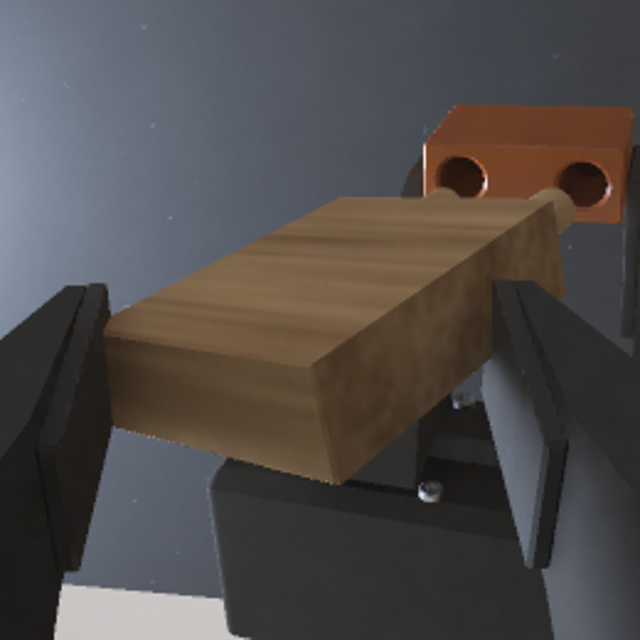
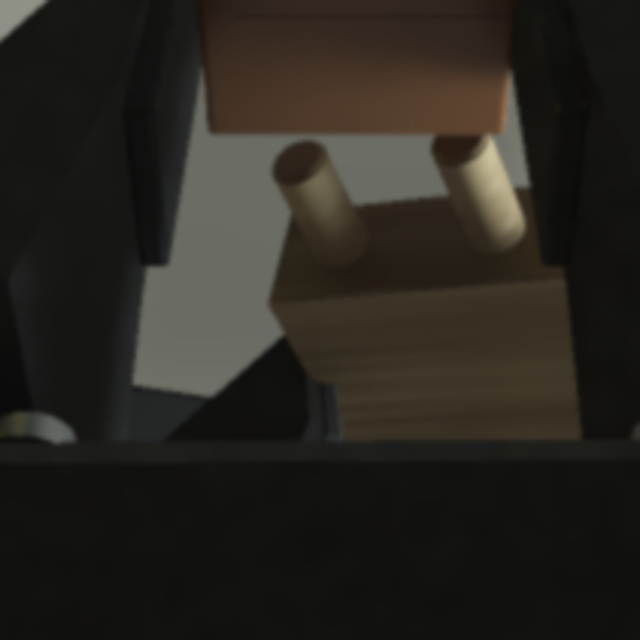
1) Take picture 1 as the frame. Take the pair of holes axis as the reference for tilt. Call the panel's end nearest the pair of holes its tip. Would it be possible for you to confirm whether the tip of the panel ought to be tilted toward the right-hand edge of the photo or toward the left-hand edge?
It ought to be tilted toward the left-hand edge.

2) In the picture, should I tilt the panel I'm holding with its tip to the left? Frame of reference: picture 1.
Yes

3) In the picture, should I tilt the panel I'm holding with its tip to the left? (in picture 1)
Yes

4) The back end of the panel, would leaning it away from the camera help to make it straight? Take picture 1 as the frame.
No

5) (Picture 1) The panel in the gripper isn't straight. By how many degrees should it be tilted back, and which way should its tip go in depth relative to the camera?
8.9°, tip away from the camera

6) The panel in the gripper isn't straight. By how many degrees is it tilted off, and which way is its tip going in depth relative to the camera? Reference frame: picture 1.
8.9°, tip toward the camera

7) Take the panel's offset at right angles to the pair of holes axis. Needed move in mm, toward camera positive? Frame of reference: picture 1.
2.8 mm

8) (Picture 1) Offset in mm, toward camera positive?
-2.8 mm

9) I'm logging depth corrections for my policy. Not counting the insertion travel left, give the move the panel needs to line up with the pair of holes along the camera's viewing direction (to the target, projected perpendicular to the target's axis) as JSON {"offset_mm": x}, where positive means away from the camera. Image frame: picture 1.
{"offset_mm": -2.8}

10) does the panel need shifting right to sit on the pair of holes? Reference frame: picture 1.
yes

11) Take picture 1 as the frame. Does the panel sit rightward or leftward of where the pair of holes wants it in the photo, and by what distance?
Leftward, 1.2 mm

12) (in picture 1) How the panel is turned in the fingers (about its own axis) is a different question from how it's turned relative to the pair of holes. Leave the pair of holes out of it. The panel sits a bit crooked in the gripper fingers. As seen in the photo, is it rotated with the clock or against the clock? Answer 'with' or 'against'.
against

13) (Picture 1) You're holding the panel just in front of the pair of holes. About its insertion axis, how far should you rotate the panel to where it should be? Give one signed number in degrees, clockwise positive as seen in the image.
+9.5°

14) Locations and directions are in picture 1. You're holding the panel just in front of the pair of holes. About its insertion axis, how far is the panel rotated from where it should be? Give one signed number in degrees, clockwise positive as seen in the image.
-9.5°

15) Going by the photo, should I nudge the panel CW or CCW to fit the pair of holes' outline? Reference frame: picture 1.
Nudge it 9.5° CW.
